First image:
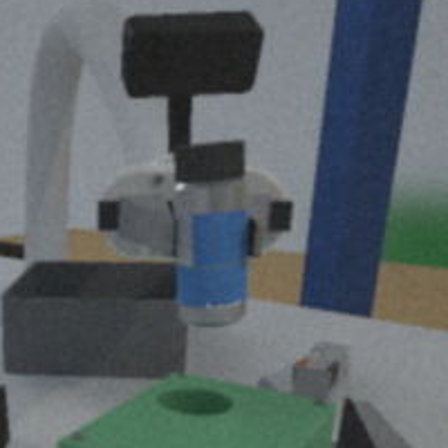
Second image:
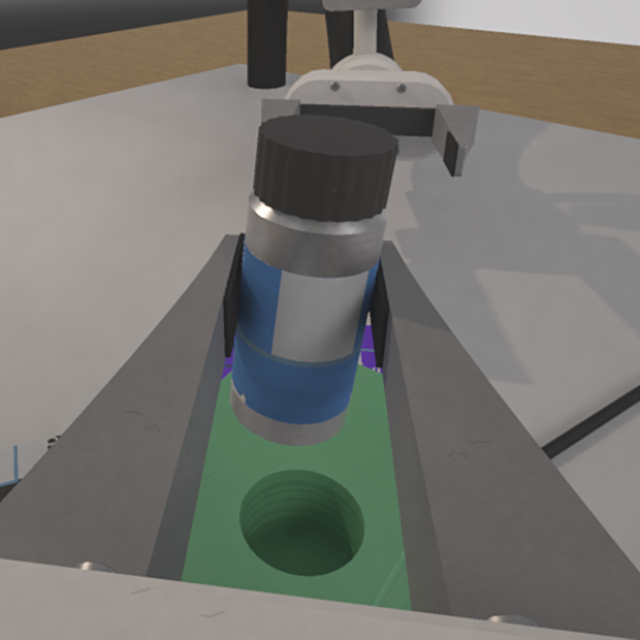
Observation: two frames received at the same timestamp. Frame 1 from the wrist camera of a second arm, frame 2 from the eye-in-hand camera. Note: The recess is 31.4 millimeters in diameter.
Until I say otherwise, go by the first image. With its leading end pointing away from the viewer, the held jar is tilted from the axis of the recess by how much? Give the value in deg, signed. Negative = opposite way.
2.4

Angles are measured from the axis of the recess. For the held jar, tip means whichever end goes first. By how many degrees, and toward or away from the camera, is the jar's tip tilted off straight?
2.4 degrees, away from the camera.
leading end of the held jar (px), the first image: (212, 318)
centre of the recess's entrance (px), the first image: (195, 401)
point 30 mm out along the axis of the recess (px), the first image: (200, 331)
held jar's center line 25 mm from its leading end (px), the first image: (211, 255)
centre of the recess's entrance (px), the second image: (301, 518)
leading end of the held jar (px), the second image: (286, 409)
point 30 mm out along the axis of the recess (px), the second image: (305, 430)
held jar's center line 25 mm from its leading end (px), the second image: (300, 318)
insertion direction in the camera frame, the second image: [0.04, 0.88, 0.46]
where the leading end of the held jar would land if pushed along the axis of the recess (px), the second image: (284, 514)
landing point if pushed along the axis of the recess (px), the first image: (205, 401)
